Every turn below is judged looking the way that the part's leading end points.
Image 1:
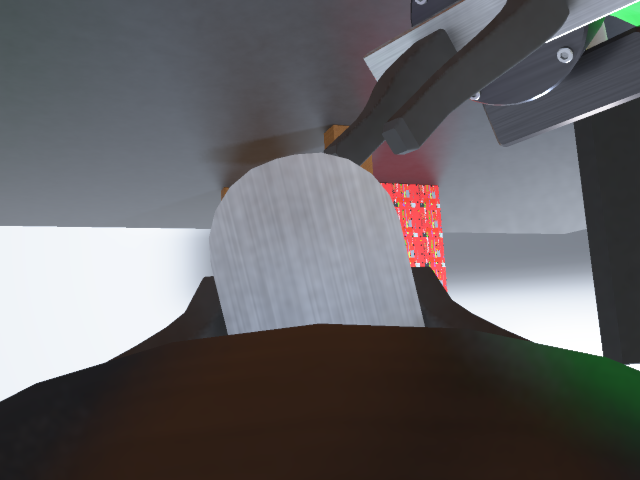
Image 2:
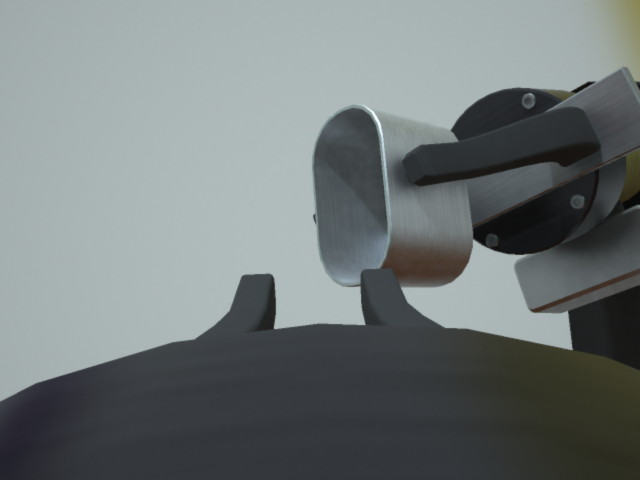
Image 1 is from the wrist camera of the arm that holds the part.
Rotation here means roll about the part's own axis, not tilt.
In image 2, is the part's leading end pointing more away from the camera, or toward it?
Toward
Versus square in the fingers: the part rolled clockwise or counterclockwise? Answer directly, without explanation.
Counterclockwise
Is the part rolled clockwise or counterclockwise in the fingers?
Counterclockwise
